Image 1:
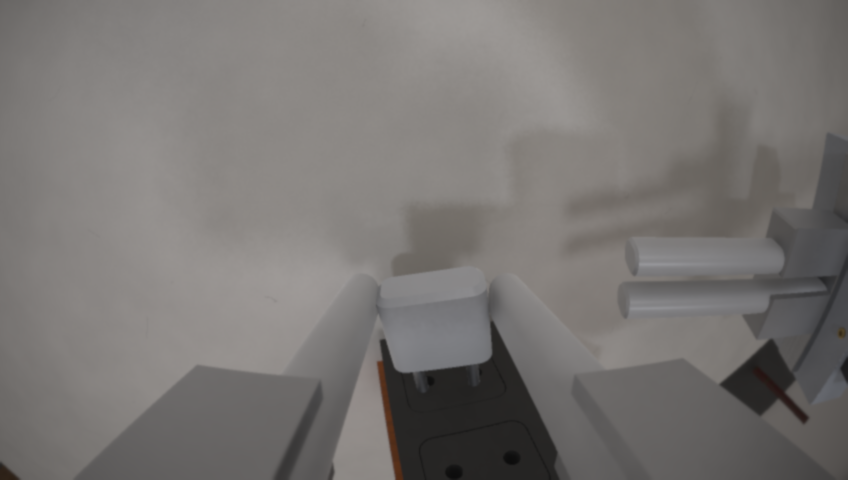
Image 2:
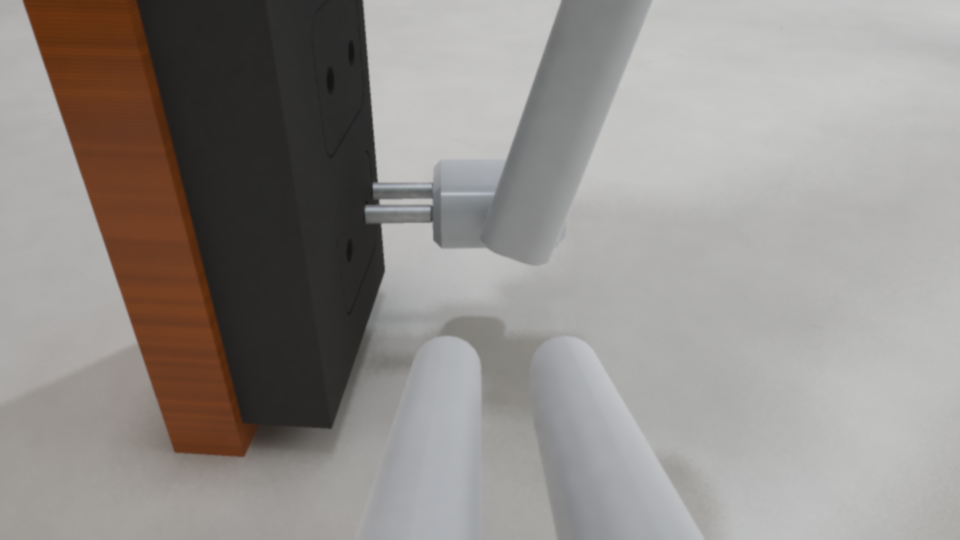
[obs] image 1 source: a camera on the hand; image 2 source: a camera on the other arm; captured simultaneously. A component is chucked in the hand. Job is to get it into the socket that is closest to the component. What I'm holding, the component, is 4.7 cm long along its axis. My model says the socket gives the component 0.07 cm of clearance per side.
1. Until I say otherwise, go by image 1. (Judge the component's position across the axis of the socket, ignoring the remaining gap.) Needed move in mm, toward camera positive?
-7.1 mm
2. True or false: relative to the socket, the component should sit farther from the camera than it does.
True
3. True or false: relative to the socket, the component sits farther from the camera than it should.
False
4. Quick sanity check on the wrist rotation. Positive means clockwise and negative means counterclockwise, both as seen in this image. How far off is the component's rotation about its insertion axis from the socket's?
11°
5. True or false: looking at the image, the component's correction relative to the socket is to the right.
True
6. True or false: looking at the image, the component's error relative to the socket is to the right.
False
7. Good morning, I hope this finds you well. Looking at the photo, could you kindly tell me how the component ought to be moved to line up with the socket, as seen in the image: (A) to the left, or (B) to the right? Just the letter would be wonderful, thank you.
B
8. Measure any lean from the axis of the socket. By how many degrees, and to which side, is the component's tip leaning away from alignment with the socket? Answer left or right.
7 degrees, right
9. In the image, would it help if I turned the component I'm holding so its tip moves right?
No
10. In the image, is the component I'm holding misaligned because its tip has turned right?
Yes
